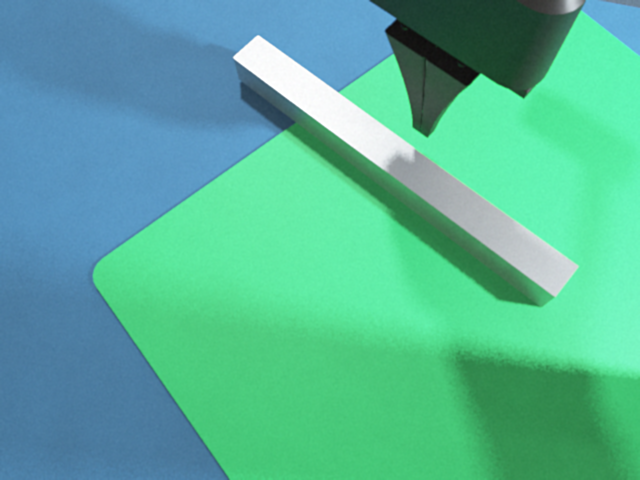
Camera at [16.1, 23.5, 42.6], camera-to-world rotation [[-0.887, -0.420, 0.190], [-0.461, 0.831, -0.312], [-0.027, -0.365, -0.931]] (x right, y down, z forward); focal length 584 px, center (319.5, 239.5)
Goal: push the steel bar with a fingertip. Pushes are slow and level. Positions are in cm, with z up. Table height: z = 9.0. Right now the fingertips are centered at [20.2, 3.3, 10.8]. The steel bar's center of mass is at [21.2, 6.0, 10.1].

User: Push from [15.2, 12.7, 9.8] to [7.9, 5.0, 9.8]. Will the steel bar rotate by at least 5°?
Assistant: Yes.
